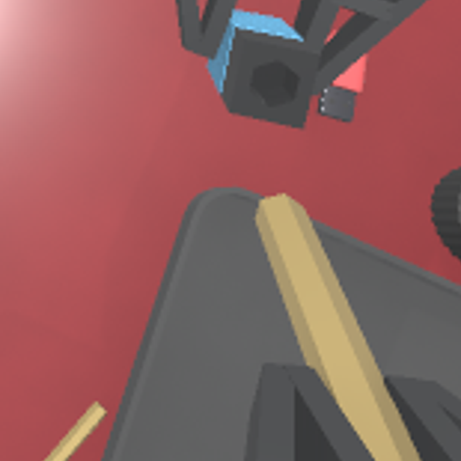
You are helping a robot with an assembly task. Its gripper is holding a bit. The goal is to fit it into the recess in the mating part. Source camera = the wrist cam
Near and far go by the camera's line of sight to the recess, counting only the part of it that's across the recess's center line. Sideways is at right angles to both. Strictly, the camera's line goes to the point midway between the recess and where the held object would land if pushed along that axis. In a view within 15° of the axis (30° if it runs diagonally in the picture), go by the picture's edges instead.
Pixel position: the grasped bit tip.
(278, 211)
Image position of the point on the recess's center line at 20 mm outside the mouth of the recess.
(315, 139)
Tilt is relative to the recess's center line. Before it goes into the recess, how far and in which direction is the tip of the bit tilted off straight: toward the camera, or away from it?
12° toward the camera
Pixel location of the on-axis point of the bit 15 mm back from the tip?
(319, 313)
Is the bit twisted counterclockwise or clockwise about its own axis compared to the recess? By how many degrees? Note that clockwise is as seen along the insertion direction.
2 degrees counterclockwise
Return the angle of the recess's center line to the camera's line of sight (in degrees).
19
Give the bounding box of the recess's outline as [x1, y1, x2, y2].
[249, 61, 299, 107]
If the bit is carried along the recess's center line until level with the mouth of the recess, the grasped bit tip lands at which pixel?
(259, 173)
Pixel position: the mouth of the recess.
(274, 84)
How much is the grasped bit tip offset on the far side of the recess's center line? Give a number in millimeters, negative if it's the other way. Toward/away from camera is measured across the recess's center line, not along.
+10
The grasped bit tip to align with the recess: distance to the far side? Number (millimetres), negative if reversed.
-10
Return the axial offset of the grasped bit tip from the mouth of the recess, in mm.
11
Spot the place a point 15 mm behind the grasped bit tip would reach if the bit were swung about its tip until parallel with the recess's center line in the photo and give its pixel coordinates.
(312, 282)
